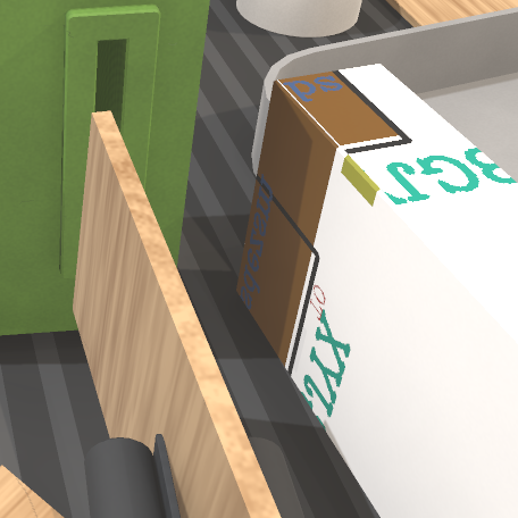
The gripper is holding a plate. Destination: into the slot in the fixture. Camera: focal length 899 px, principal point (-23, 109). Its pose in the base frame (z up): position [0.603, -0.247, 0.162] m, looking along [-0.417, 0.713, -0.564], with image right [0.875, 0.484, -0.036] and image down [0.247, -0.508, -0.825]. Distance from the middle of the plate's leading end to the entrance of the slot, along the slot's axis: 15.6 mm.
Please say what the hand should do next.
Swing the plate's rear end 3.7° to the left and 6.7° toward the viewer, pivoting on its leading end. Move the plate 6 mm to the right. Then slide it straight in.
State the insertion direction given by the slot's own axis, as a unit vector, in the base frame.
[-0.53, 0.84, 0.00]
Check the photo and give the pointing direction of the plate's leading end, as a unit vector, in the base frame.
[-0.61, 0.79, 0.10]
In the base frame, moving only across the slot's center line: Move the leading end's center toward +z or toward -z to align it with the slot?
+z
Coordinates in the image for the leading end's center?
(89, 218)
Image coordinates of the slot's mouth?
(106, 158)
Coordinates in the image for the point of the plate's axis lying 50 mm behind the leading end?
(181, 488)
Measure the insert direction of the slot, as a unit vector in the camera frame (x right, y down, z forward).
[-0.06, -0.56, 0.83]
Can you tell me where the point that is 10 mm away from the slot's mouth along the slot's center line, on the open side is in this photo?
(115, 192)
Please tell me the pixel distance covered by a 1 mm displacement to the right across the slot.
5.3
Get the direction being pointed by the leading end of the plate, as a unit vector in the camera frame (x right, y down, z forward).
[-0.15, -0.63, 0.76]
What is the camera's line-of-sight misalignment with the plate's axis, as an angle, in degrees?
49.1°
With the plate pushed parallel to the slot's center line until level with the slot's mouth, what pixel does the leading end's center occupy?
(76, 164)
